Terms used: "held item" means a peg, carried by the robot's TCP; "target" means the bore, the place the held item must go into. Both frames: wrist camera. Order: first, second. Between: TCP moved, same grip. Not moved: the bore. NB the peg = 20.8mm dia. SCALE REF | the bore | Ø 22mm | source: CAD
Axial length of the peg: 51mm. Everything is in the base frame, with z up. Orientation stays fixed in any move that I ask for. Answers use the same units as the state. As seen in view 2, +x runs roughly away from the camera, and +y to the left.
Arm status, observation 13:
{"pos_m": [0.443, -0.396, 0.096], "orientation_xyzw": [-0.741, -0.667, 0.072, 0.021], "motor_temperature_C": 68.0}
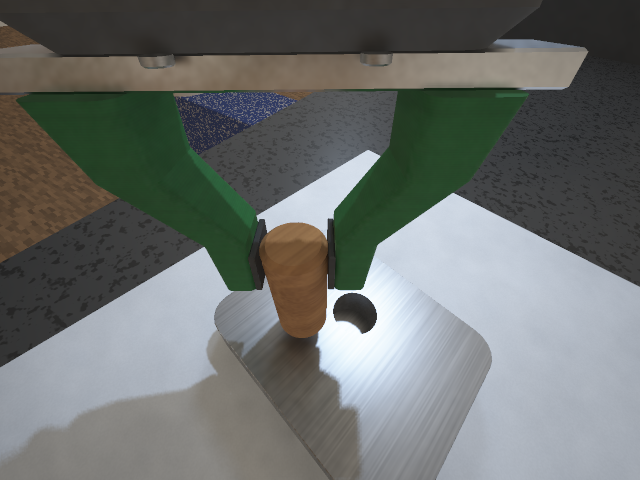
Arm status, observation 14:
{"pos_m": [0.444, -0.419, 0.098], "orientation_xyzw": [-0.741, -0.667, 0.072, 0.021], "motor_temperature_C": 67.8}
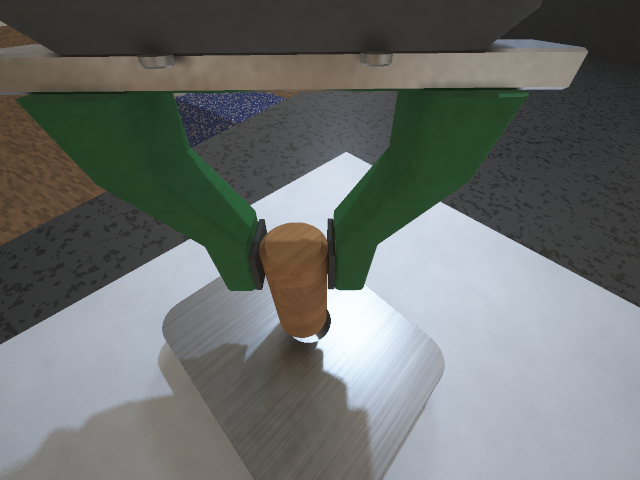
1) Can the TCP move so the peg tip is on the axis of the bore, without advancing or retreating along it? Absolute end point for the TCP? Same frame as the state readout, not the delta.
[0.447, -0.422, 0.098]
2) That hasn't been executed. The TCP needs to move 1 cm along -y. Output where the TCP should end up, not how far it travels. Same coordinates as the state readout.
[0.444, -0.429, 0.098]
